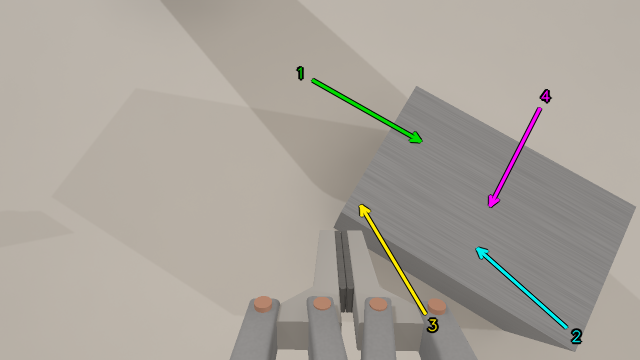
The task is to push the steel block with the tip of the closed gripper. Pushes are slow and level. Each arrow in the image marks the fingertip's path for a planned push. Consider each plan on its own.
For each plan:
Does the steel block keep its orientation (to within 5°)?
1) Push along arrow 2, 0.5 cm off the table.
Yes
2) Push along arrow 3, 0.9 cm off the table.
No
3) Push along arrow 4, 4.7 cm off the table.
Yes
